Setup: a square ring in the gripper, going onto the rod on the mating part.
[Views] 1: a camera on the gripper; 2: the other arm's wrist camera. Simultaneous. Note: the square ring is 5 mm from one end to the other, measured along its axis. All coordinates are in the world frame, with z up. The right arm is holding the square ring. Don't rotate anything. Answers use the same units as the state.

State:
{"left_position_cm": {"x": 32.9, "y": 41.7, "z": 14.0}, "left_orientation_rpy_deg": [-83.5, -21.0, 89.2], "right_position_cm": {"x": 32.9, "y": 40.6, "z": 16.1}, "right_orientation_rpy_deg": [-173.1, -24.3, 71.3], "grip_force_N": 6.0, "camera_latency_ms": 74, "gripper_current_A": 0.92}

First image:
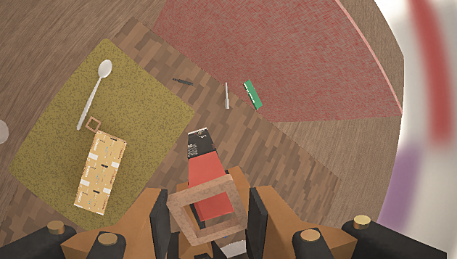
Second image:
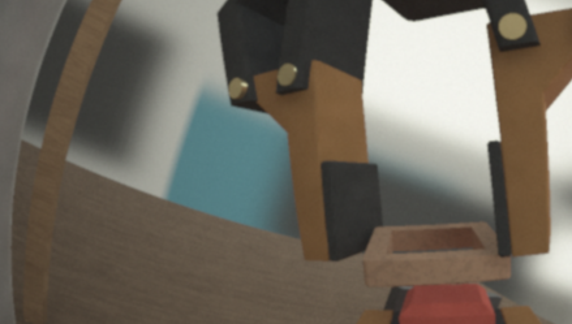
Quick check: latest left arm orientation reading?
[-83.5, -21.0, 89.2]
